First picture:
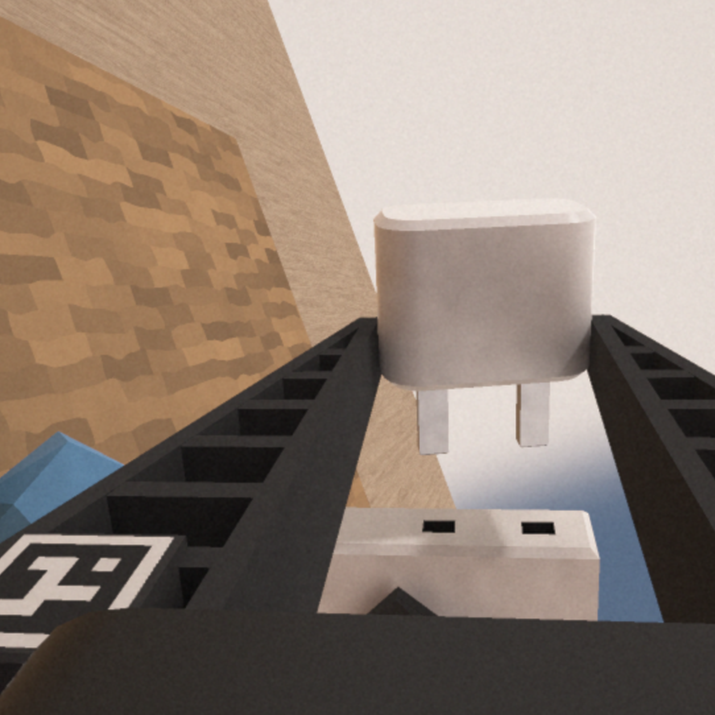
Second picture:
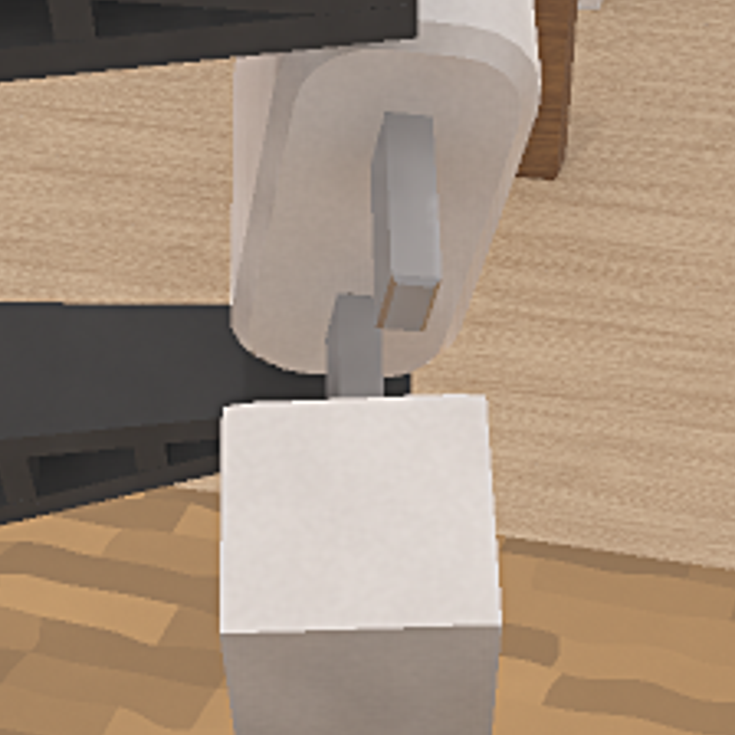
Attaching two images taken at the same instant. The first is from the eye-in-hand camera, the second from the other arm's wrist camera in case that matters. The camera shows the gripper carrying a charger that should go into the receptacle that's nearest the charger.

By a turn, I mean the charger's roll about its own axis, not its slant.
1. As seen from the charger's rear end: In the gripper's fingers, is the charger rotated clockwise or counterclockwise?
counterclockwise

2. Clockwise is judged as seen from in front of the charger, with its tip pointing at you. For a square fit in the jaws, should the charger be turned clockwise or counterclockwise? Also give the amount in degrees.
12 degrees counterclockwise

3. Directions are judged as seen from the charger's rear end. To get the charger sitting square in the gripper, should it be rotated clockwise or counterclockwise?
clockwise

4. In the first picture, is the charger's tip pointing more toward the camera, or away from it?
away

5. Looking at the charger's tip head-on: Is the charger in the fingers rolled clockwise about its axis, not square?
yes
